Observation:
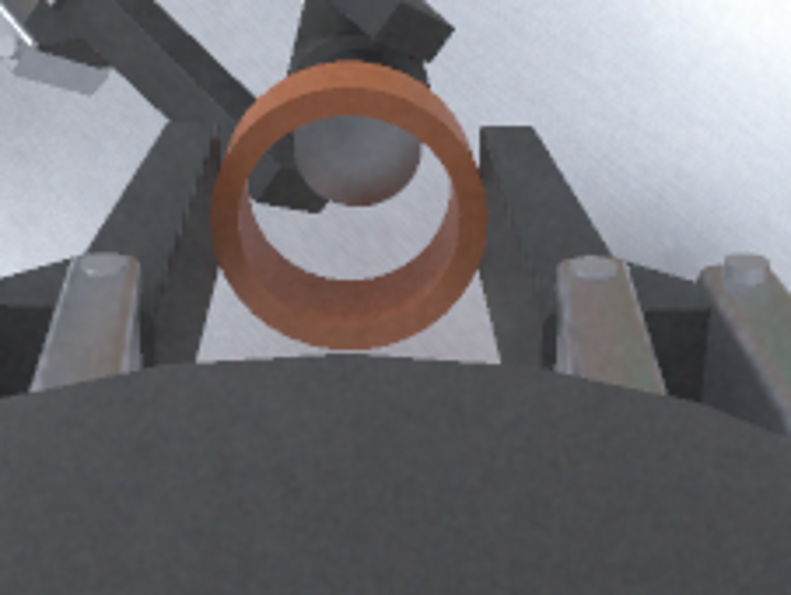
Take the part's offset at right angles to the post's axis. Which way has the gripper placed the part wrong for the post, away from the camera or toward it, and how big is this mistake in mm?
Away from the camera, 3 mm.
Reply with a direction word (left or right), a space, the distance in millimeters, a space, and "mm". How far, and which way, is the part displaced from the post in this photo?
left 1 mm
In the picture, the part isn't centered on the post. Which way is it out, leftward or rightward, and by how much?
Leftward, 1 mm
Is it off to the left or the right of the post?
left
